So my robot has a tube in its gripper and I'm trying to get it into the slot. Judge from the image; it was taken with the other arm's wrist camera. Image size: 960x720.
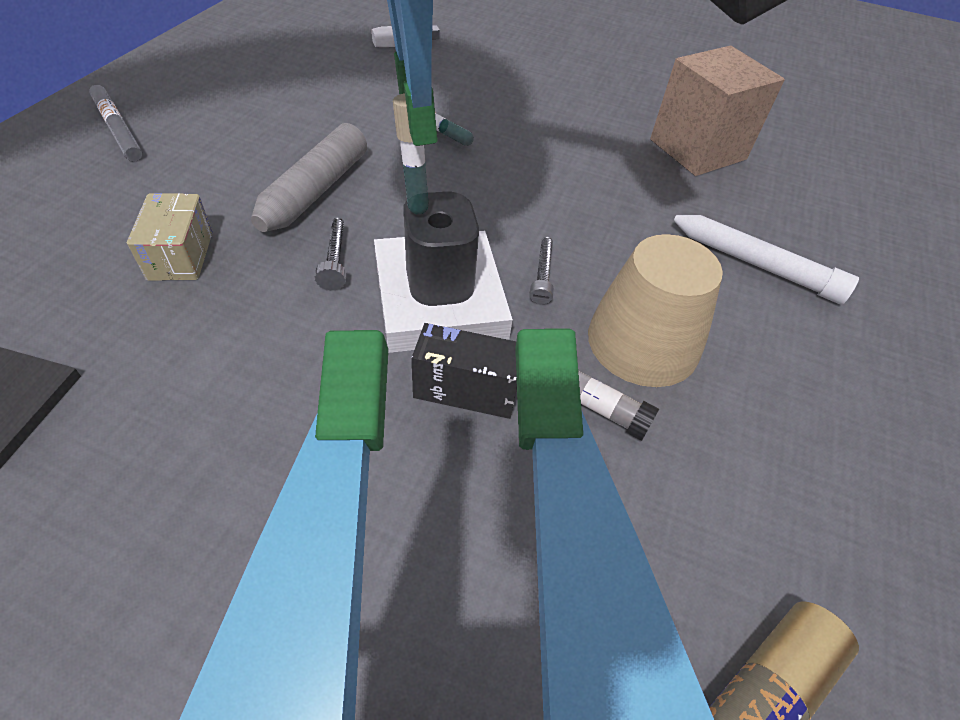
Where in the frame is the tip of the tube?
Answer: (419, 212)
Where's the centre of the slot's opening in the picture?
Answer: (440, 219)
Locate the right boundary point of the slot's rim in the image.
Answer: (451, 219)
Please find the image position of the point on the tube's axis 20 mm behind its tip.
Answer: (414, 169)
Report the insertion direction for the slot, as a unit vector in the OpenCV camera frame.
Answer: [-0.06, 0.62, 0.79]
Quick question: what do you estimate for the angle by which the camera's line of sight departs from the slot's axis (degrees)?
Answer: 51
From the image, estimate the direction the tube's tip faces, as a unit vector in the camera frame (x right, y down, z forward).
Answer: [0.01, 0.67, 0.75]
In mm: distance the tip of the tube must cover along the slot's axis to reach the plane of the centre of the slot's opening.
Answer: 1.4 mm
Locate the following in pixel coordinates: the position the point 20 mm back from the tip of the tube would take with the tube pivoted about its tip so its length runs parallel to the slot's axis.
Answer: (418, 171)
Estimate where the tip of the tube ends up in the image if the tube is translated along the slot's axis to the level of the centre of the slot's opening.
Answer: (419, 215)
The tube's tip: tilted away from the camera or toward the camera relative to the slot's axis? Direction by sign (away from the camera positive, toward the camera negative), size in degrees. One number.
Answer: -4
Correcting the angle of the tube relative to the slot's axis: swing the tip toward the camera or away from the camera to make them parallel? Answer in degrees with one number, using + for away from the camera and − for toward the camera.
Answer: +4
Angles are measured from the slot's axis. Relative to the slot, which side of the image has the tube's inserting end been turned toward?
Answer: Right
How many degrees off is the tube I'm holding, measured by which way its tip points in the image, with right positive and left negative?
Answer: 4°
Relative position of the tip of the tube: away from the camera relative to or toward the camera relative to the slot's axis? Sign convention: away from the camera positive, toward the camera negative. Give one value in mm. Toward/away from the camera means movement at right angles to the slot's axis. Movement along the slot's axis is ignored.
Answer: +2.7
